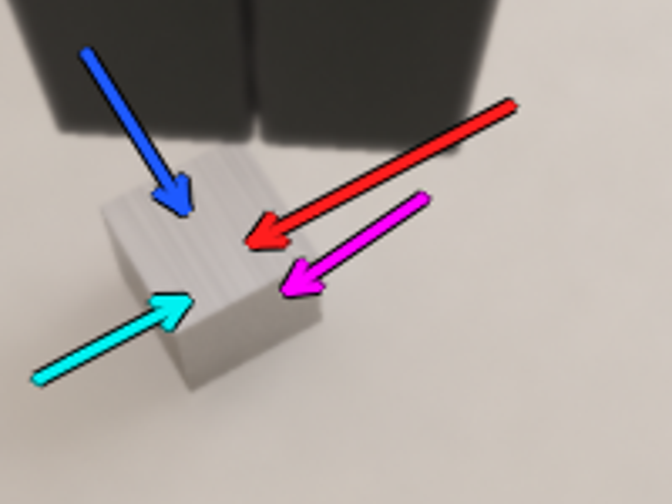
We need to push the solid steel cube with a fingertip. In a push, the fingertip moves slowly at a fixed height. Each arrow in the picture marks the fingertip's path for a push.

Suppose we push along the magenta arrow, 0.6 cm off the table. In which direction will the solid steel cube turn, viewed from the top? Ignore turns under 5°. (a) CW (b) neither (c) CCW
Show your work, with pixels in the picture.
The push goes from (423, 198) to (287, 290).
In the picture, it goes mostly left.
The center of mass is at (214, 265). Projected to the push's height, it's at (218, 283).
The push's line passes below the center of mass.
Pushing left, below the center of mass, turns it clockwise.
Answer: a
